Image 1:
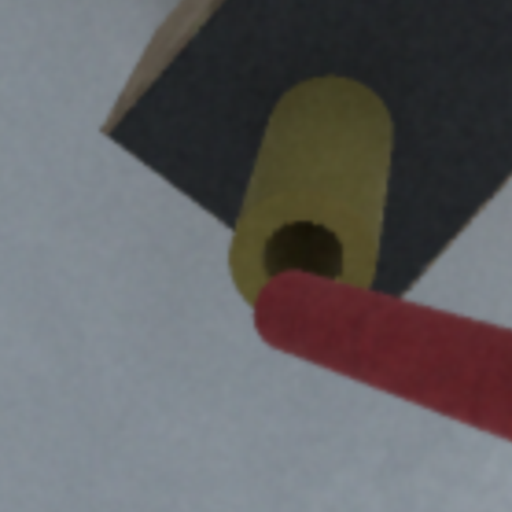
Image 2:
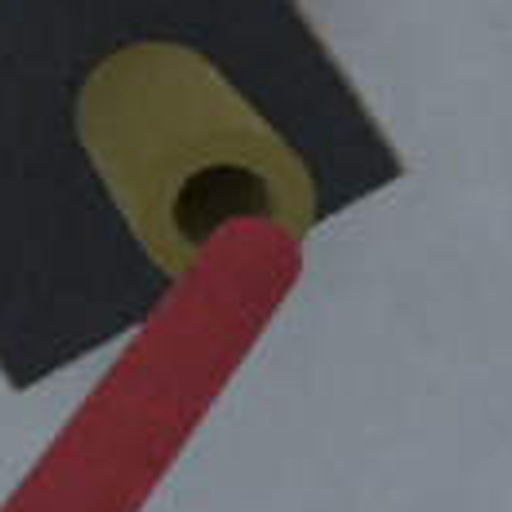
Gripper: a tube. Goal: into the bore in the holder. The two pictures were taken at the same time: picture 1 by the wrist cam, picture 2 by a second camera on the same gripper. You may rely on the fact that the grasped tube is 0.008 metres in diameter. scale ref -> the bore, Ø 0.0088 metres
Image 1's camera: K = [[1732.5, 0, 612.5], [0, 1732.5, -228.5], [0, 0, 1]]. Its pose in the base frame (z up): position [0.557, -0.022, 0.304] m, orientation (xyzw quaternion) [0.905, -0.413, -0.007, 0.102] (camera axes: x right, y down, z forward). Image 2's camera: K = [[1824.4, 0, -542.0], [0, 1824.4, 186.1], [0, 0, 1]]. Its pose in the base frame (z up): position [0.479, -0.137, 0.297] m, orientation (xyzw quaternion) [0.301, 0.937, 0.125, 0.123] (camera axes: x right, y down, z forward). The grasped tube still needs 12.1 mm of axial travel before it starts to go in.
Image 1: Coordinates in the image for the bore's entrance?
(302, 258)
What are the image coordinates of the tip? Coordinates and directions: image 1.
(290, 310)
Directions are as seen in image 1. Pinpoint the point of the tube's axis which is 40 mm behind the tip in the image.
(455, 365)
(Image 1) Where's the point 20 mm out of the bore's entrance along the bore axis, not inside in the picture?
(281, 352)
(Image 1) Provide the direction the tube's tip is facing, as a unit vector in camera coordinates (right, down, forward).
[-0.50, 0.15, 0.85]
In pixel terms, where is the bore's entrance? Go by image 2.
(223, 209)
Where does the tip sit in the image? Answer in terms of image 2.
(255, 256)
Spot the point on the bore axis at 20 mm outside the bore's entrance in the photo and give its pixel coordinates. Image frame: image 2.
(280, 285)
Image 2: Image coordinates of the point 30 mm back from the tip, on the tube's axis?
(125, 434)
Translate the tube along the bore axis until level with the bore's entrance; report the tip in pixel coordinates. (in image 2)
(222, 212)
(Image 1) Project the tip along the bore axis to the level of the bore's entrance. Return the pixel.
(302, 256)
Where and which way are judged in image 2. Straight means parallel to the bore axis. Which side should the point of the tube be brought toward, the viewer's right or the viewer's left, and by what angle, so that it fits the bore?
The viewer's left, 30°
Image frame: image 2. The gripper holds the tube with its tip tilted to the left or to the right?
The tip is tilted to the right.
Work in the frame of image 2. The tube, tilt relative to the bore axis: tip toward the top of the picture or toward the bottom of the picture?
up
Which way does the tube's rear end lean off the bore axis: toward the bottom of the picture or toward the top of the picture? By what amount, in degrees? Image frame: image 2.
down, 12°
